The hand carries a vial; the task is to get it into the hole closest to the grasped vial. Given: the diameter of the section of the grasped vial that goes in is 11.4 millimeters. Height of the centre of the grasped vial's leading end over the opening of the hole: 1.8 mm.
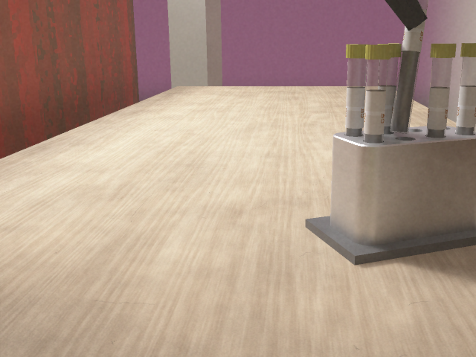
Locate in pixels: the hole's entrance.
[405, 138]
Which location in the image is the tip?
[399, 132]
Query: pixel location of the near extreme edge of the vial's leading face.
[399, 133]
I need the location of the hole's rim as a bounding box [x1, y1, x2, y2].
[394, 136, 415, 140]
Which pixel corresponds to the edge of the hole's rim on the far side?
[405, 136]
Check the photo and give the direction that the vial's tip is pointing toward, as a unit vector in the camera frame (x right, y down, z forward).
[-0.11, 0.99, 0.13]
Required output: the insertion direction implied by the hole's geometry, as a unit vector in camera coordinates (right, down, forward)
[0.01, 0.97, 0.26]
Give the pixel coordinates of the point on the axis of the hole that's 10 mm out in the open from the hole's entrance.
[406, 122]
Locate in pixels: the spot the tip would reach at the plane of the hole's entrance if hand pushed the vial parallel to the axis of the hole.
[398, 135]
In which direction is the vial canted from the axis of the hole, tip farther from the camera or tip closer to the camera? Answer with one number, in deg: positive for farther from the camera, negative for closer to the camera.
-9
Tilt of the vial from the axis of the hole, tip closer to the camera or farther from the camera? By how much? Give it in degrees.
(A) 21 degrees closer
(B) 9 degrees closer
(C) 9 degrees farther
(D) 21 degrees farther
B
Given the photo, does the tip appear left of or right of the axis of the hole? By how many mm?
3.9 mm left
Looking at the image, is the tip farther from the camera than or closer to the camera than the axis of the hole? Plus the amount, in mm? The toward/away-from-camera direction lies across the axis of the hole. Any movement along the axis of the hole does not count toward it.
Unclear from this view: probably between 4.0 mm farther and 18.0 mm farther. I'd look again from closer, or from another side.
